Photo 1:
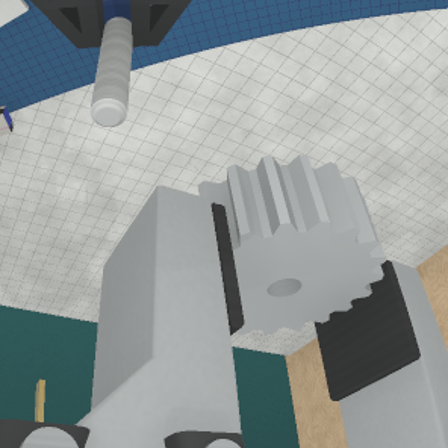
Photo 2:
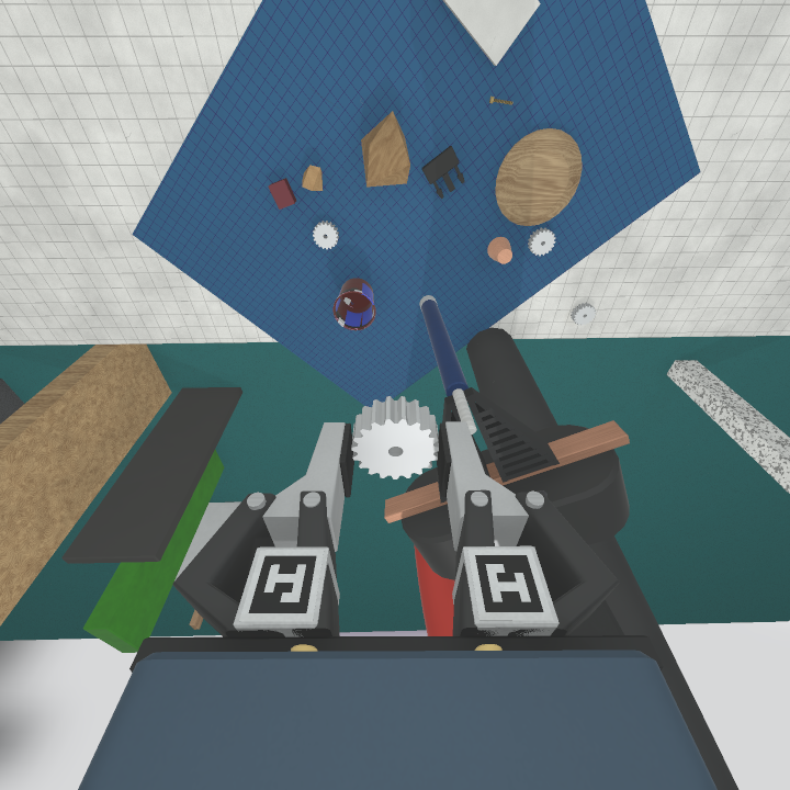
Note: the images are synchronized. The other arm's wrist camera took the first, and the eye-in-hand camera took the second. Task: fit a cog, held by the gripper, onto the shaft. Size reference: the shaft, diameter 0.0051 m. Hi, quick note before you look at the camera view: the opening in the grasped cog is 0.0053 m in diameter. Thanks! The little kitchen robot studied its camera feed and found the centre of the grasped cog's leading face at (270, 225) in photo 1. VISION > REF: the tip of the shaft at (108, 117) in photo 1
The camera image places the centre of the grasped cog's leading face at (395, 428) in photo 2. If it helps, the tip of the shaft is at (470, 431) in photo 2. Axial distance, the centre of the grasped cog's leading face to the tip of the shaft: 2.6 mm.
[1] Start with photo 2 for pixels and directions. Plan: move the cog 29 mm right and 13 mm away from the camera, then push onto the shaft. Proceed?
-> No. Swing the cog's back end 3.7° right, pivoting on its leading end. Then make that move, and slide it straight on.
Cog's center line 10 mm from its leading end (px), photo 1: (282, 276)
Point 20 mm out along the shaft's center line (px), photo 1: (96, 231)
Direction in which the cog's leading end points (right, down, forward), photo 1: [-0.06, -0.87, 0.48]
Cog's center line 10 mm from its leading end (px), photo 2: (395, 447)
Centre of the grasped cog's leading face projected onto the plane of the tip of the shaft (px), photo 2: (395, 423)
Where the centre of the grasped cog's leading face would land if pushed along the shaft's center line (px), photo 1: (268, 212)
